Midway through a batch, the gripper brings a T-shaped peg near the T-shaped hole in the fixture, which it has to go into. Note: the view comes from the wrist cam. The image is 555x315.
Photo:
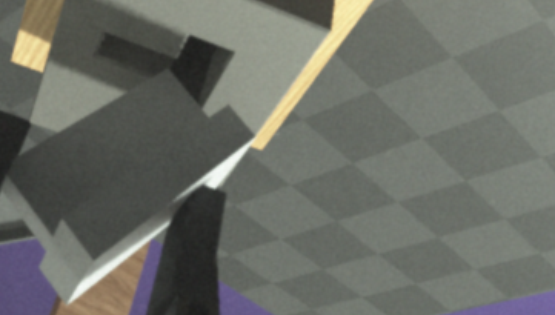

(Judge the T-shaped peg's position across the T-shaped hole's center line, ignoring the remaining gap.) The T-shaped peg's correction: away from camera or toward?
Toward the camera.
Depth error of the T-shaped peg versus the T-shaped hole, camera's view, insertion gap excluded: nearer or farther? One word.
farther
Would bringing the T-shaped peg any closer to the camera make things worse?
No
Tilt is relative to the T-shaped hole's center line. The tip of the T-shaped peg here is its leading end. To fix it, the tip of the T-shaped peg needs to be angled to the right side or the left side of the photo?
It needs to be angled to the left side.
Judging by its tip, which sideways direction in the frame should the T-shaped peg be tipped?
Left
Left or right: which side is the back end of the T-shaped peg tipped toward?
Left
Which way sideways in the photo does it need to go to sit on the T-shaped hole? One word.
left
